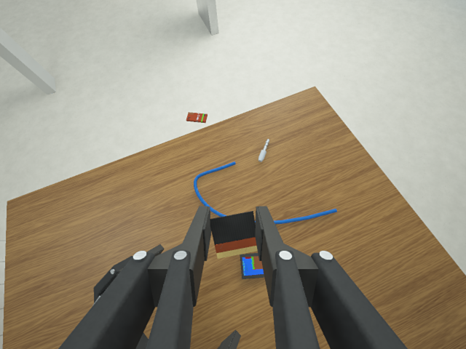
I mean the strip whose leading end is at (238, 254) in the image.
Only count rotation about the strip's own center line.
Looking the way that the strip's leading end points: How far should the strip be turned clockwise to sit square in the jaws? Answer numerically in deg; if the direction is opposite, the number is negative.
4.3
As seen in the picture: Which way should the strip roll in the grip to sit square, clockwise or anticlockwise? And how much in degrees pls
4.3 degrees clockwise
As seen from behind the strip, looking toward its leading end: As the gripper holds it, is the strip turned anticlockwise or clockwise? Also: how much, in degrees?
4.3 degrees anticlockwise
